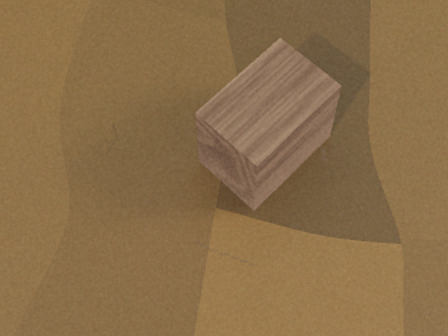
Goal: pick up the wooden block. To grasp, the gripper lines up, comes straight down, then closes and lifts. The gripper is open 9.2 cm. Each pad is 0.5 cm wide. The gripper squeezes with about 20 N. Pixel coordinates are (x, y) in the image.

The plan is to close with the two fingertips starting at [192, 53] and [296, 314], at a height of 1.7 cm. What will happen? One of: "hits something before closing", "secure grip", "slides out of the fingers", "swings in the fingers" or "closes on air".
slides out of the fingers
